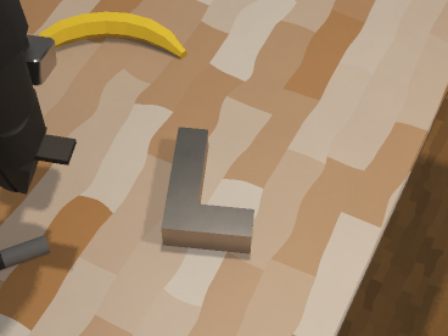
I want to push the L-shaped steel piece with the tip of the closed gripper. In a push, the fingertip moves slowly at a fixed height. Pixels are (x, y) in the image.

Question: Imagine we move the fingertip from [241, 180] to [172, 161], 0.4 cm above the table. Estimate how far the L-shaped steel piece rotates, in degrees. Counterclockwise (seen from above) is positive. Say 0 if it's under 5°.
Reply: 36

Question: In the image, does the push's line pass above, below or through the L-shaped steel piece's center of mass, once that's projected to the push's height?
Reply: Above it

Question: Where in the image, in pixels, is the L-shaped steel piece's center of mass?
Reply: [197, 199]

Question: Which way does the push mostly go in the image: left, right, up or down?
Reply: left
